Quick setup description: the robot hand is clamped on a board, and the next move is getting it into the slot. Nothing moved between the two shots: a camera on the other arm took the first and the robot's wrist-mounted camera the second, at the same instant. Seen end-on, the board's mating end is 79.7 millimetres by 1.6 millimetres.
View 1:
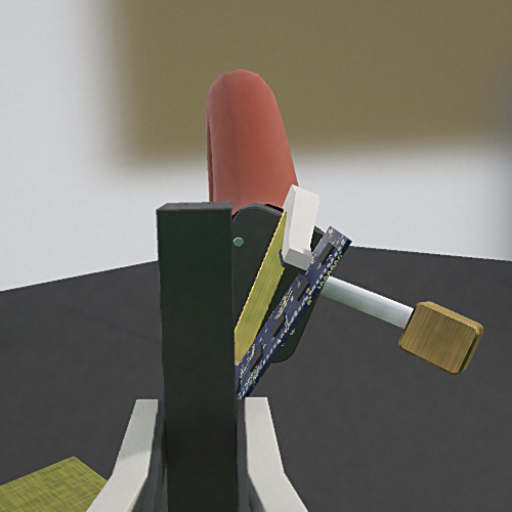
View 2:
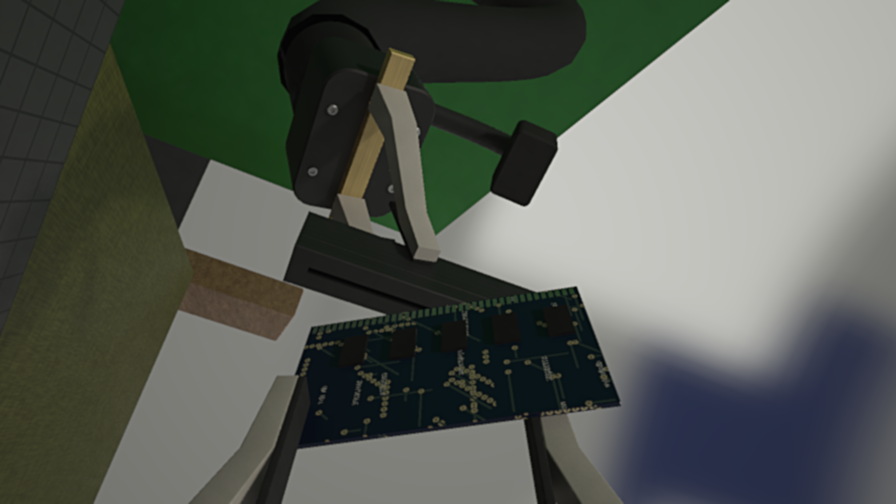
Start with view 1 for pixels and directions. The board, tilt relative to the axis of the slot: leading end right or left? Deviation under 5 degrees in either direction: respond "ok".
ok

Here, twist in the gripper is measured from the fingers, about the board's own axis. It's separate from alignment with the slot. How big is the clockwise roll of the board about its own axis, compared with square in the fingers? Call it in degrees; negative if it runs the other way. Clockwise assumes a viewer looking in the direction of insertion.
-10

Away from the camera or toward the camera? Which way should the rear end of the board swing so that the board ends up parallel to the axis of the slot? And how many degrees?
1 degree toward

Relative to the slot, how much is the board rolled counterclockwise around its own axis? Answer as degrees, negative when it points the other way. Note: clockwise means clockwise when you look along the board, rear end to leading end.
33

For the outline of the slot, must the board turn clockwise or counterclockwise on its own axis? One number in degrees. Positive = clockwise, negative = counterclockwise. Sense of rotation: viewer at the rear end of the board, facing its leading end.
33

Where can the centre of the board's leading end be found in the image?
(277, 349)

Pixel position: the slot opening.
(204, 381)

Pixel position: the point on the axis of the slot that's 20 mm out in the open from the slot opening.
(207, 357)

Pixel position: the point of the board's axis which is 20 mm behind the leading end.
(275, 332)

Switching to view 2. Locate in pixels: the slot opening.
(418, 307)

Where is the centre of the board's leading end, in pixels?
(441, 308)

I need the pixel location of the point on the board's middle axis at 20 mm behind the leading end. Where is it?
(441, 350)

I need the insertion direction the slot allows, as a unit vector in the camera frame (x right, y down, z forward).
[0.01, -0.53, 0.85]

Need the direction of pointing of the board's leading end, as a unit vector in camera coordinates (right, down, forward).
[0.01, -0.48, 0.88]

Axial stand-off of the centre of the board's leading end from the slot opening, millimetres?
26.3 mm

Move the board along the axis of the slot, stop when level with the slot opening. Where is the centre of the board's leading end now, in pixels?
(442, 260)

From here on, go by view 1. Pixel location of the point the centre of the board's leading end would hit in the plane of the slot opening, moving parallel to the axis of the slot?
(285, 380)

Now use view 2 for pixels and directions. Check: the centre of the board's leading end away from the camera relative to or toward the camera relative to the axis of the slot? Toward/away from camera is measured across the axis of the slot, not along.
toward
